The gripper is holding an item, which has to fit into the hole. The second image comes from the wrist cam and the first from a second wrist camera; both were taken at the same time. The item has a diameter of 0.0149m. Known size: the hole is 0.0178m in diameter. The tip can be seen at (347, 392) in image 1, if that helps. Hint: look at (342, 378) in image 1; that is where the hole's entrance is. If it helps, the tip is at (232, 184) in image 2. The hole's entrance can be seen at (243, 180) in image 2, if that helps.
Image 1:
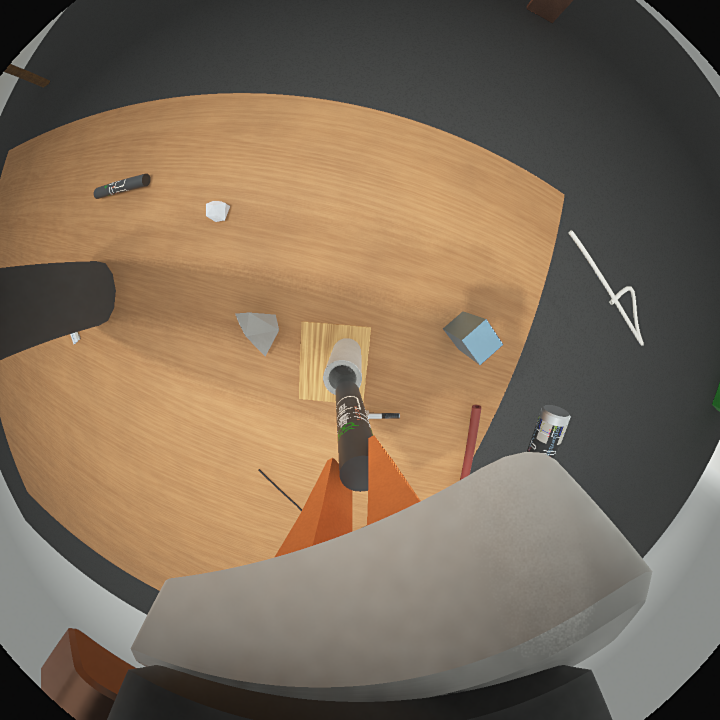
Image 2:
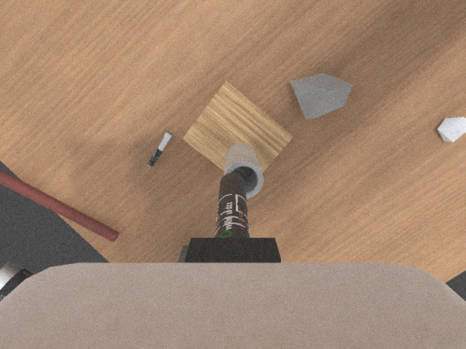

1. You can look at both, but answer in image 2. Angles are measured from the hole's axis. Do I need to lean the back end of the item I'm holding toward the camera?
Yes.
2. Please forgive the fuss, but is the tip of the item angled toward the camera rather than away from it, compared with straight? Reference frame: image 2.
Yes
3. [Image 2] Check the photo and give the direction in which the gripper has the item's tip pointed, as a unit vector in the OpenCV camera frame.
[0.00, -0.38, 0.93]
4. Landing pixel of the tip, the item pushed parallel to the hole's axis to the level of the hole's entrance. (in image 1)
(348, 387)
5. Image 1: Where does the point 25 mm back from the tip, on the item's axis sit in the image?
(350, 407)
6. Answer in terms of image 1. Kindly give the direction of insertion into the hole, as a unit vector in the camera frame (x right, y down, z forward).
[0.00, -0.27, 0.96]
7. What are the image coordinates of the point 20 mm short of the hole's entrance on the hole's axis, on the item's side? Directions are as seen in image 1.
(340, 390)
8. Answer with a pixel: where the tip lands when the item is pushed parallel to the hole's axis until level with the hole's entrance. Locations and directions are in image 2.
(232, 180)
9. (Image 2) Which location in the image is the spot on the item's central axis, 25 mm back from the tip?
(232, 204)
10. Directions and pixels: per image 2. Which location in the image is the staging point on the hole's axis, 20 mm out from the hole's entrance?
(244, 190)
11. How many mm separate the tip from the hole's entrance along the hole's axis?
8.8 mm
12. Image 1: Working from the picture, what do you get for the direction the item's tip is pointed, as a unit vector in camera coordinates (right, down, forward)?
[-0.10, -0.20, 0.97]
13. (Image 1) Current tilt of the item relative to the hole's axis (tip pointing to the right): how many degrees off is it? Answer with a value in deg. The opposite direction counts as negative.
-5
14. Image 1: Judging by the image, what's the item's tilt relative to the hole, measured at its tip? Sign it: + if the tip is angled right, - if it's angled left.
-5°
